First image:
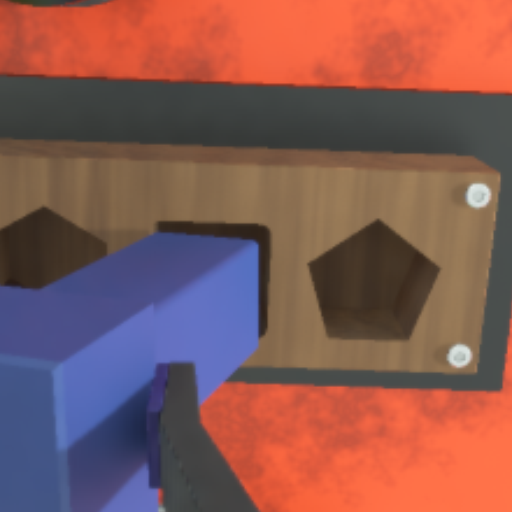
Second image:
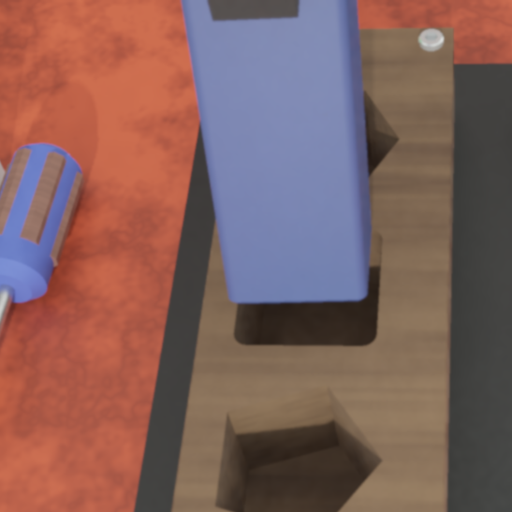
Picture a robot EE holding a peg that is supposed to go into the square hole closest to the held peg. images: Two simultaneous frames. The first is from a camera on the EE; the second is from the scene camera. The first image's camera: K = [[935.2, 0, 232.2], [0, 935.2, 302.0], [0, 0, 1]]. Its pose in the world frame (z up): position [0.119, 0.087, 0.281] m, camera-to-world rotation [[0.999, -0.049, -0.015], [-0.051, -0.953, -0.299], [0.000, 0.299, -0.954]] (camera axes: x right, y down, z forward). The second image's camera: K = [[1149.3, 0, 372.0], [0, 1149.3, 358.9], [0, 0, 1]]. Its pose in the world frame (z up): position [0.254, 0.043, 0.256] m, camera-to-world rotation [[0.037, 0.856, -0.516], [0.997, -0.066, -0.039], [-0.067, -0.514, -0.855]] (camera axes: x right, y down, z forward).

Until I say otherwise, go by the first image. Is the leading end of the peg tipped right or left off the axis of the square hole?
Right

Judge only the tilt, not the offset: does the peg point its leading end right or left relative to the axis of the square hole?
Right

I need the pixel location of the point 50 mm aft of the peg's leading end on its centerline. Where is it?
(114, 355)

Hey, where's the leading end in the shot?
(205, 290)

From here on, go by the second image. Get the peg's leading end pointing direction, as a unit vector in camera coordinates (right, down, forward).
[0.05, 0.78, 0.62]

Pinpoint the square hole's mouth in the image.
(309, 285)

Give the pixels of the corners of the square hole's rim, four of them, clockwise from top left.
(247, 229), (383, 229), (376, 346), (232, 345)

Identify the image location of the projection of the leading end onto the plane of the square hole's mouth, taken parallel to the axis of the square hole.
(306, 283)

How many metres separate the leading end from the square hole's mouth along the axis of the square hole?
0.006 m

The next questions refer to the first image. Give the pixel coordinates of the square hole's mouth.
(209, 281)

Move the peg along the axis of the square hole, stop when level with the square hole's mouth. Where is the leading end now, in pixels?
(206, 283)

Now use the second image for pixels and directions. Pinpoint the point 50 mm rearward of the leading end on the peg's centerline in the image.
(279, 44)

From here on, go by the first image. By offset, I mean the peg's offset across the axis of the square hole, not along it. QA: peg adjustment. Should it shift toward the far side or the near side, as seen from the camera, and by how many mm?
Near side, 1 mm

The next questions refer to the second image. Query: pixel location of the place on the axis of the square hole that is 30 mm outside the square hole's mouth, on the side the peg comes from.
(292, 198)

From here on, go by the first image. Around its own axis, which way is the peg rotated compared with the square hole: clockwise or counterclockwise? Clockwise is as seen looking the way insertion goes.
Counterclockwise

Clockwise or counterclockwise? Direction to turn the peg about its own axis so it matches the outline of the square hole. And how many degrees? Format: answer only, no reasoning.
Clockwise, 2 deg

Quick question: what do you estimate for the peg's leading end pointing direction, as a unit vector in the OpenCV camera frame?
[0.35, -0.28, 0.90]

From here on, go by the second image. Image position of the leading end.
(303, 266)

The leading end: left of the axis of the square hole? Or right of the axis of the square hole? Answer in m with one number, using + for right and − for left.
-0.001
